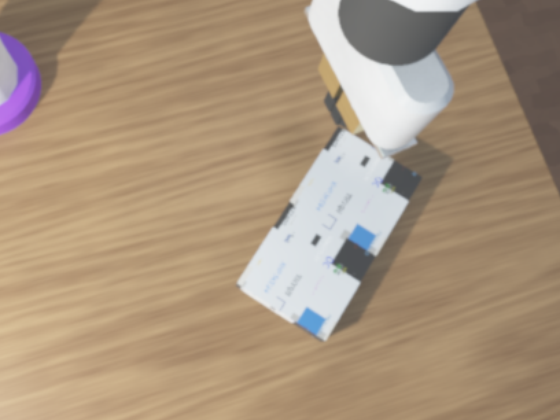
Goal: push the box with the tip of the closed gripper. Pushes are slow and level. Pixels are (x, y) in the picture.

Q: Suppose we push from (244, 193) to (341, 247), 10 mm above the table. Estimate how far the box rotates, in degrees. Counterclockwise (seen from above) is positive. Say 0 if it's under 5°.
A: 23
